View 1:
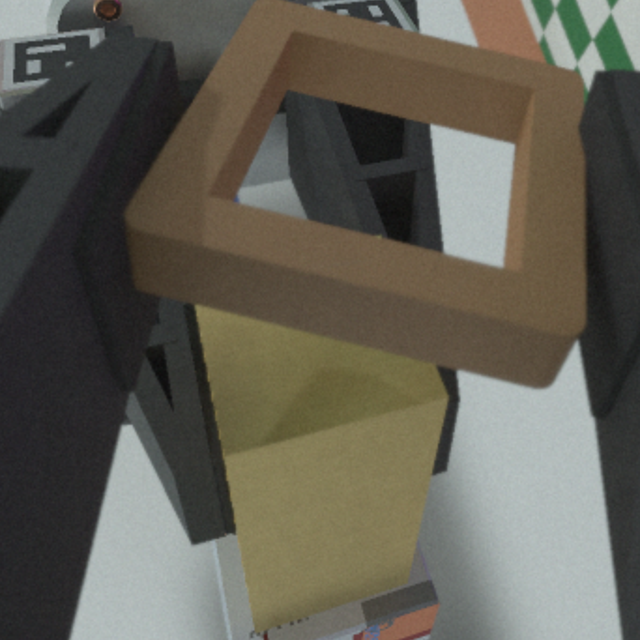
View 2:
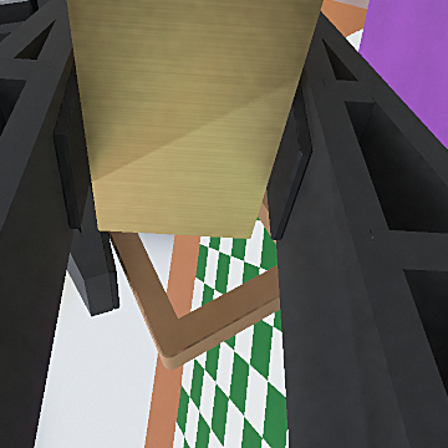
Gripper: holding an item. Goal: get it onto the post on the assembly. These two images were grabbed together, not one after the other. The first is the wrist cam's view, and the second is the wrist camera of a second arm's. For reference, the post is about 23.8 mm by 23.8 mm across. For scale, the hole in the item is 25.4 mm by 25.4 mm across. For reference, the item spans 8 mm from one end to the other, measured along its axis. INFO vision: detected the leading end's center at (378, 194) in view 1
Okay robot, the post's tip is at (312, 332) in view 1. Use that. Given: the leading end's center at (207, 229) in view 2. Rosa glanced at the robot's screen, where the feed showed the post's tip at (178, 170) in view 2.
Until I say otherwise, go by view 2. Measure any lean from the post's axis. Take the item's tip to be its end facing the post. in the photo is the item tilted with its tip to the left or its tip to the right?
left
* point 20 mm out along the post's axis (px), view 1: (311, 210)
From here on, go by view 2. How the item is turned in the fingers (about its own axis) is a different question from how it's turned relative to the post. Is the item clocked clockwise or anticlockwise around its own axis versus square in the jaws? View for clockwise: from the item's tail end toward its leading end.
clockwise
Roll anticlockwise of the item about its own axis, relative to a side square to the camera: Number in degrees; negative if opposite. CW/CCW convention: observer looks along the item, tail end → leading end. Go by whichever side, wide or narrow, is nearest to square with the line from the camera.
-26
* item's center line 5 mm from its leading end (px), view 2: (208, 240)
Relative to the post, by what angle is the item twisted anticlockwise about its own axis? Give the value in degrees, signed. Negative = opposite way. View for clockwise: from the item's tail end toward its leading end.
-29
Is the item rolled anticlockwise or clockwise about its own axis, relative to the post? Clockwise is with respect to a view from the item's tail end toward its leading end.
clockwise
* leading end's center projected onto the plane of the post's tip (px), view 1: (369, 319)
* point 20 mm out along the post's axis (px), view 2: (174, 226)
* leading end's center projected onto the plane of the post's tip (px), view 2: (217, 172)
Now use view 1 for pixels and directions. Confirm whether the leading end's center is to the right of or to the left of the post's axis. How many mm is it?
right, 6 mm
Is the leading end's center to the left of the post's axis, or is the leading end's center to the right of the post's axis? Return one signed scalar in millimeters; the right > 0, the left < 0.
6
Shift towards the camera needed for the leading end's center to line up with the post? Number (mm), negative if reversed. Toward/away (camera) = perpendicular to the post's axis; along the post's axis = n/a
2
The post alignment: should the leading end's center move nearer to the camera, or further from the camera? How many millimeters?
nearer, 2 mm
